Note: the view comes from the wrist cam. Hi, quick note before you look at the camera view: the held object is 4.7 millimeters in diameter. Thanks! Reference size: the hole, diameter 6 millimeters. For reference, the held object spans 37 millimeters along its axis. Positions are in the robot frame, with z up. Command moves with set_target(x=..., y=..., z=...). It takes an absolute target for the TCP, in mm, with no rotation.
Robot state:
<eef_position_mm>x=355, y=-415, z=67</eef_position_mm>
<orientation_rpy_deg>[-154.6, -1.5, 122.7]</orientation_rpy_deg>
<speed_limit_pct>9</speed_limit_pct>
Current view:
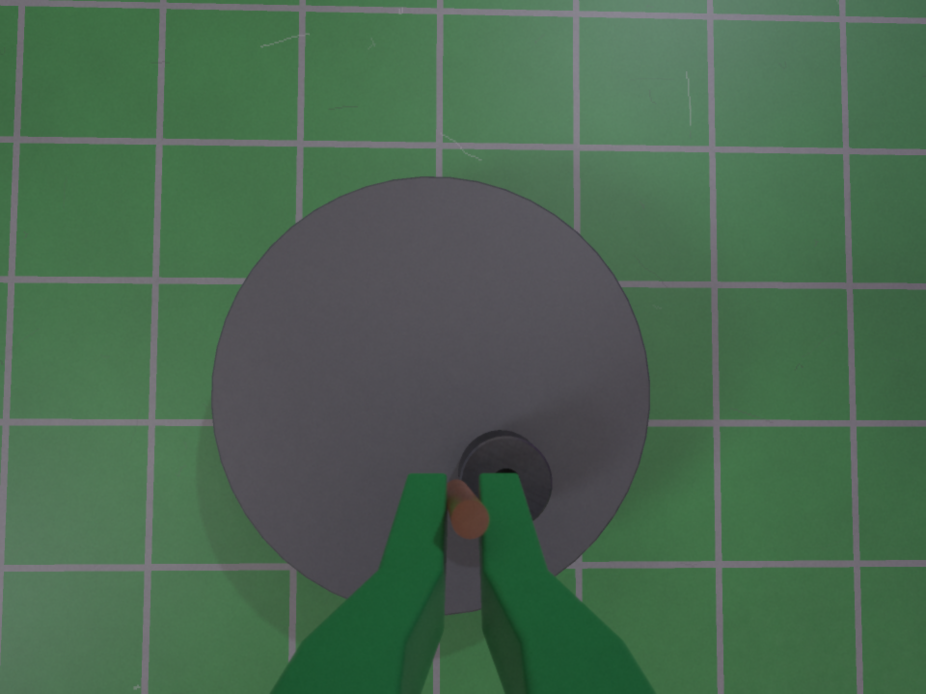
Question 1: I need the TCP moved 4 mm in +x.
set_target(x=359, y=-415, z=67)

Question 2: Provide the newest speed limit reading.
9%
